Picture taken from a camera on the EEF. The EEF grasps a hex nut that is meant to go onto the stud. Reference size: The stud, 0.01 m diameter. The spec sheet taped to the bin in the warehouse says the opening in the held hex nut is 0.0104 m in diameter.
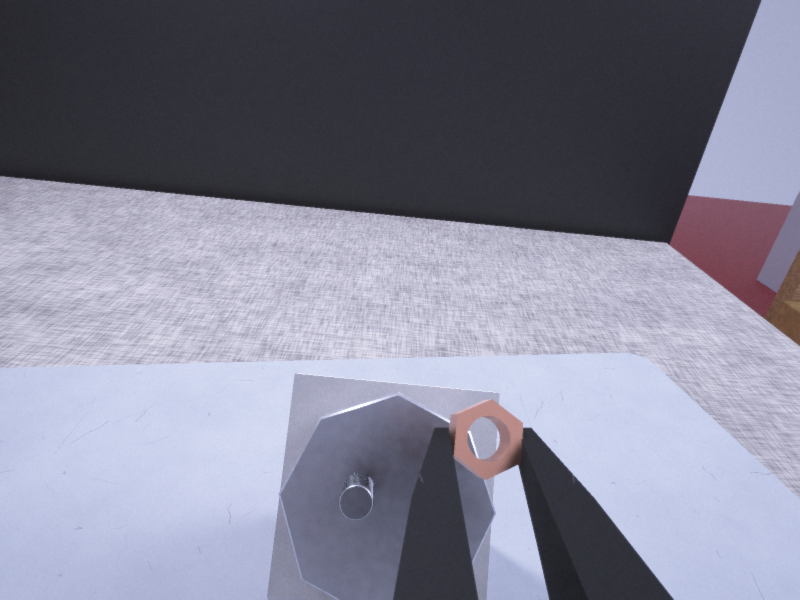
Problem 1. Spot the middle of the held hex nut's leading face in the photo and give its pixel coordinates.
(479, 437)
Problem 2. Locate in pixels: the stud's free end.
(356, 502)
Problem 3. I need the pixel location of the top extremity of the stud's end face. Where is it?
(356, 485)
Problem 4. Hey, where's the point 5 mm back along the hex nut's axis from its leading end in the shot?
(485, 438)
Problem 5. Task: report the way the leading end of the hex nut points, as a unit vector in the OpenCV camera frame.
[-0.10, 0.25, 0.96]
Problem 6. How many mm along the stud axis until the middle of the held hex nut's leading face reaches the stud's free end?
Hard to tell when looking along the axis: probably 6 to 22 mm. A side view would settle it.
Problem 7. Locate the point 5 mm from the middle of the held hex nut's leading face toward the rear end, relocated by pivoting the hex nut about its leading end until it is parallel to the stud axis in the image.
(483, 440)
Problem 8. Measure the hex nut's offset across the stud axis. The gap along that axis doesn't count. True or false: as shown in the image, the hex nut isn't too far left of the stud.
True
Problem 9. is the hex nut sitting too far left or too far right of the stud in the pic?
too far right
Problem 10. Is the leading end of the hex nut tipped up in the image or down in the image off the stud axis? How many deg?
6 degrees down
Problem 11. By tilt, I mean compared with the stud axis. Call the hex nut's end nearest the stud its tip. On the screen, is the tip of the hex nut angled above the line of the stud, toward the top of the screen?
No
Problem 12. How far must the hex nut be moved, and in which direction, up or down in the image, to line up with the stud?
20.5 mm down
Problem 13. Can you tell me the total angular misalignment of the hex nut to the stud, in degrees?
8
